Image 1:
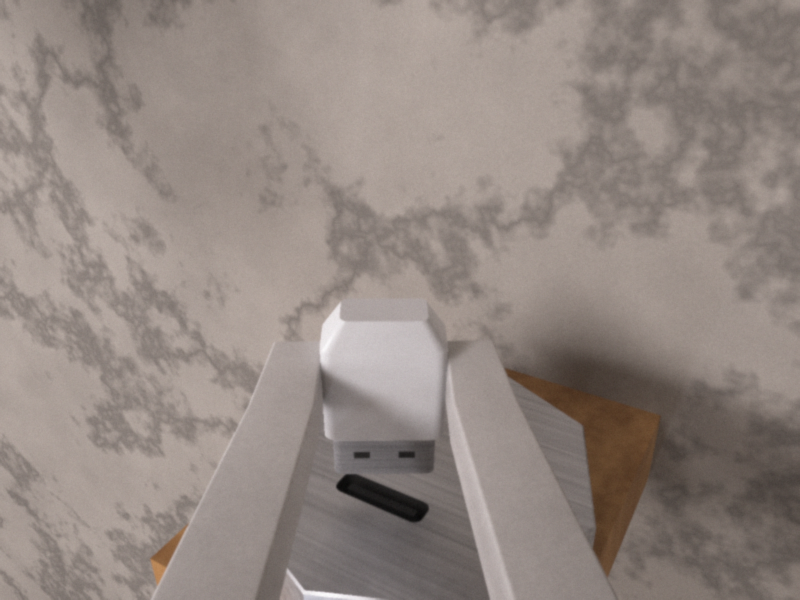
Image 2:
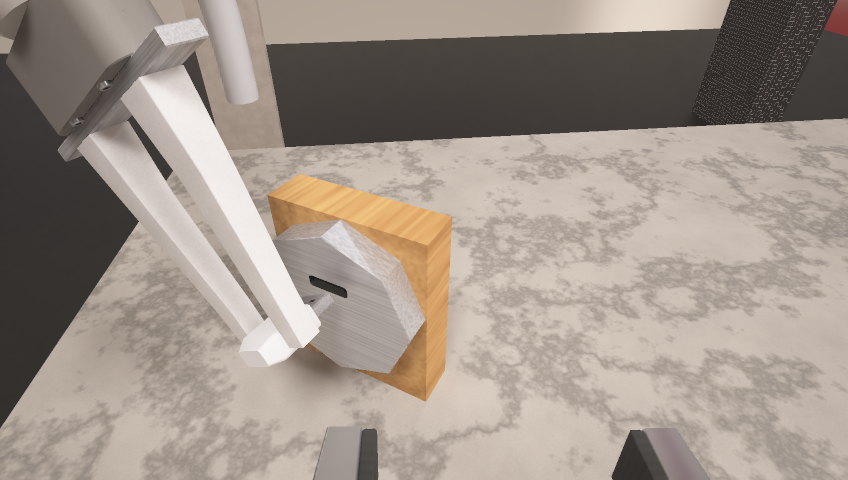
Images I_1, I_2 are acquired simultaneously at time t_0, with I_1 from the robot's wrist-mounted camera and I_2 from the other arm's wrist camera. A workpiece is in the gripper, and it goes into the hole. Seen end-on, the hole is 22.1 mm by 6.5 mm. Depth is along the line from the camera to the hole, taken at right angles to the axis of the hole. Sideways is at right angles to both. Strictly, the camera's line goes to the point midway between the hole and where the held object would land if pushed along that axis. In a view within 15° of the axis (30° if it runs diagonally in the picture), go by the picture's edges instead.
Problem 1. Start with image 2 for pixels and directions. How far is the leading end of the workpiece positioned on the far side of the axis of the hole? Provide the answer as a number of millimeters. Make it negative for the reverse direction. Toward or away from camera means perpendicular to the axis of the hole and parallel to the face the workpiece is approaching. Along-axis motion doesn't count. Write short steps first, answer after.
Image 2: leading end at [317, 299], hole at [328, 286]
Image 1: leading end at [384, 464], hole at [381, 496]
Let g be the gap along the axis, d the offset away from image 2's camera, and s the offset downward in image 2
s ≈ 0.9 mm
In image 2 it looks 7.4 mm out along the axis: 0.83 g + 0.55 d = 7.4
In image 1 it looks 0.8 mm across the axis (right is positive): 0.94 d - 0.33 s = 0.8
Solving: g = 8.1 mm, d = 1.2 mm
So: 1.2
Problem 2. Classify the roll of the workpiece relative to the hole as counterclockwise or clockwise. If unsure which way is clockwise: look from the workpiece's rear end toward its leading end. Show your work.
Across its leading end, its midline runs from [314, 294] to [321, 304]
Matched to the hole, that would run from [316, 294] to [318, 304]
So it's rolled about 31° counterclockwise
So: Counterclockwise
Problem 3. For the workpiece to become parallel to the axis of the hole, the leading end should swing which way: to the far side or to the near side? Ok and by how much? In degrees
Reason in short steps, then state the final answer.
Leading end at [317, 299]
30 mm back along its center line: [270, 342]
If it were straight, that would be at [272, 344]
The difference has a component of 0.3 px to the far side
At about 1.07 px/mm, that's 0.3 / 1.07 = 0.3 mm
Its rear end leans asin(0.3 / 30) = 1° that way, so its leading end points to the near side
So: Far side, 1°
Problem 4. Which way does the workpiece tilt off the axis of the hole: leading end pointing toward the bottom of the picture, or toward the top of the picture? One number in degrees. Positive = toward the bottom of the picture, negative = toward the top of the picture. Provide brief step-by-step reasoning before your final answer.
Leading end at [317, 299]
30 mm back along its center line: [270, 342]
If it were straight, that would be at [272, 344]
The difference has a component of 2.3 px toward the top of the picture
At about 2.41 px/mm, that's 2.3 / 2.41 = 1.0 mm
Its rear end leans asin(1.0 / 30) = 2° that way, so its leading end points toward the bottom of the picture
So: 2
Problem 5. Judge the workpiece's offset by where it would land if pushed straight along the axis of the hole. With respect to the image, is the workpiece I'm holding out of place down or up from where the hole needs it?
down
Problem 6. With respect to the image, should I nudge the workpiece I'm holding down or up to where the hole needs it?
up
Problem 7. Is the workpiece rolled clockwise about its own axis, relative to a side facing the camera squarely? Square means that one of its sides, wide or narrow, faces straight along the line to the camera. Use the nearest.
Yes
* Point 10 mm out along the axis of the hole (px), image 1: [380, 462]
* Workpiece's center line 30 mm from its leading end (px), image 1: [384, 352]
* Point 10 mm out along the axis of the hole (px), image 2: [314, 299]
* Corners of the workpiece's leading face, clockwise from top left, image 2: [300, 296], [328, 292], [335, 302], [307, 306]
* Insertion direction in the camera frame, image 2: [0.48, -0.52, 0.71]
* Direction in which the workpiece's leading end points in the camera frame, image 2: [0.50, -0.50, 0.70]
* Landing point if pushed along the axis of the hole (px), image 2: [328, 289]
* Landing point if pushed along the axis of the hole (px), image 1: [385, 492]
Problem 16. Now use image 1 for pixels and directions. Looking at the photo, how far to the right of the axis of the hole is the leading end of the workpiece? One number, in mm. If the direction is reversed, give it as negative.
0.8
